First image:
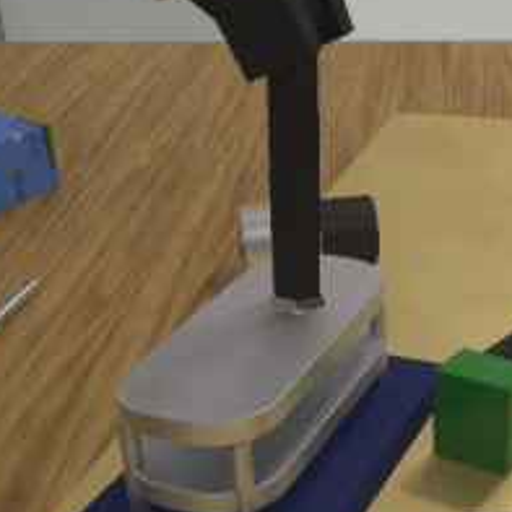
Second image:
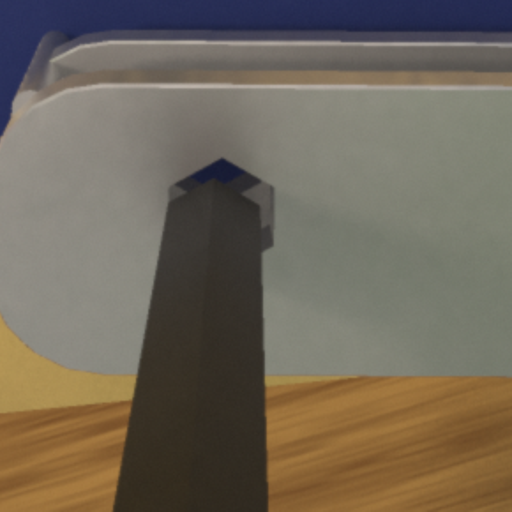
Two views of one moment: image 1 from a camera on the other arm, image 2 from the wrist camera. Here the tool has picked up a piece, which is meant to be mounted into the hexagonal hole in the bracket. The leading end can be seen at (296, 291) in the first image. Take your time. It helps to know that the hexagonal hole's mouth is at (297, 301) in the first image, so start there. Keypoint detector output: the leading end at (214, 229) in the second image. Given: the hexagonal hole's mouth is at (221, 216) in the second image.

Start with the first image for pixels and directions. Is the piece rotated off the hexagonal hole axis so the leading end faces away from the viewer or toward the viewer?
toward
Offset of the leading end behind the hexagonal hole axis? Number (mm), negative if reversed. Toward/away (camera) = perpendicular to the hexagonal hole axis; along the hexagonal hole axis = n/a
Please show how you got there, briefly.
The first image: leading end at (296, 291), hexagonal hole at (297, 301)
The second image: leading end at (214, 229), hexagonal hole at (221, 216)
Let g be the gap along the axis, d the offset away from the first image's camera, and s the offset to the right in the first image
s ≈ -0.2 mm
In the first image it looks 2.5 mm out along the axis: 0.91 g + 0.42 d = 2.5
In the second image it looks -1.2 mm across the axis (right is positive): -0.94 d - 0.34 s = -1.2
Solving: g = 2.1 mm, d = 1.3 mm
Final answer: 1.3
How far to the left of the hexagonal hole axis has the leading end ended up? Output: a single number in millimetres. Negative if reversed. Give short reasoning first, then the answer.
Leading end at (296, 291), hexagonal hole at (297, 301)
Gap along the axis ≈ 2.1 mm
Pushed straight in, it lands at (296, 299)
Its miss has a component of 0.8 px to the left
Scale that way ≈ 3.77 px/mm
Offset = 0.8 / 3.77 = 0.2 mm
Final answer: 0.2
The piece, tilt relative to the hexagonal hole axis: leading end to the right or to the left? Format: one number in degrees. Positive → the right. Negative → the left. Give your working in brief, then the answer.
Leading end at (296, 291)
50 mm back along its center line: (292, 95)
If it were straight, that would be at (284, 98)
The difference has a component of 8.2 px to the right
At about 4.15 px/mm, that's 8.2 / 4.15 = 2.0 mm
Its back end leans asin(2.0 / 50) = 2° that way, so its leading end points to the left
Final answer: -2
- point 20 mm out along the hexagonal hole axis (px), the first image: (293, 229)
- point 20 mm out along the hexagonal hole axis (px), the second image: (230, 300)
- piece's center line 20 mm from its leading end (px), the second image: (207, 316)
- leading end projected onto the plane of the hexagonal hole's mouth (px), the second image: (213, 221)
